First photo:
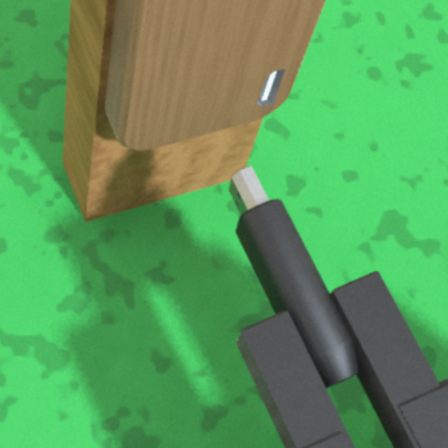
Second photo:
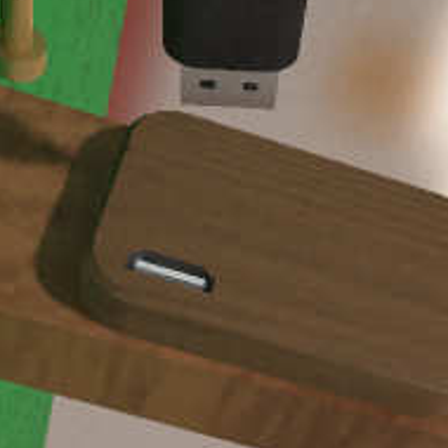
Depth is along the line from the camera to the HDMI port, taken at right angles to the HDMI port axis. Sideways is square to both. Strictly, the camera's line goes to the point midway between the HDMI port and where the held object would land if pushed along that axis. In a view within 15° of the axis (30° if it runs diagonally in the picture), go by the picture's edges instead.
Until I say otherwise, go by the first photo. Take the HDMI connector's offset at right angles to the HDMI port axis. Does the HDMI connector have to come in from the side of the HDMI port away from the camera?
No
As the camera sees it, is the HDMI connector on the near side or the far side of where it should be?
the near side
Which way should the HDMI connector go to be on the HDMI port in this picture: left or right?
right
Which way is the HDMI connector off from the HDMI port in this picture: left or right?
left
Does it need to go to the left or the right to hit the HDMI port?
right
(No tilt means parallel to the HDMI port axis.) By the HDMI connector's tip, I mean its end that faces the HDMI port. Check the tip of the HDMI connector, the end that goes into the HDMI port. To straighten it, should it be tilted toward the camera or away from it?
Away from it
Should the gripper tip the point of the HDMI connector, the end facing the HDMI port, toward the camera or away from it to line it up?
Away from it
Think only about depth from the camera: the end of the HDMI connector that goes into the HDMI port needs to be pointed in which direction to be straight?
Away from the camera
